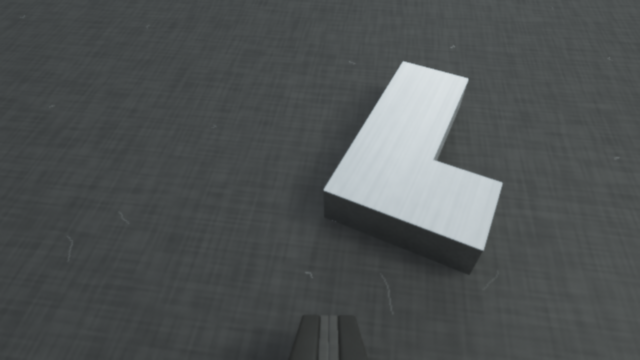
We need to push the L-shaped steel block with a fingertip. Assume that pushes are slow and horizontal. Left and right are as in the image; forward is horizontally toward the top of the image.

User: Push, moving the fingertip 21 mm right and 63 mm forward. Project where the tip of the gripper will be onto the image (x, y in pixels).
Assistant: (384, 159)

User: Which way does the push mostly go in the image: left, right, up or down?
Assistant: up

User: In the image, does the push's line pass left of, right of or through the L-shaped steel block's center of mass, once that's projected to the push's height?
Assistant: Left of it

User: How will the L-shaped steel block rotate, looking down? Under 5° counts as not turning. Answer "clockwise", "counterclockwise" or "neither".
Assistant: clockwise

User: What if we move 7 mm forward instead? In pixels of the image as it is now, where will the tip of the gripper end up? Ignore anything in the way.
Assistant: (328, 309)

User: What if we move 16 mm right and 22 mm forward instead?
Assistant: (381, 260)
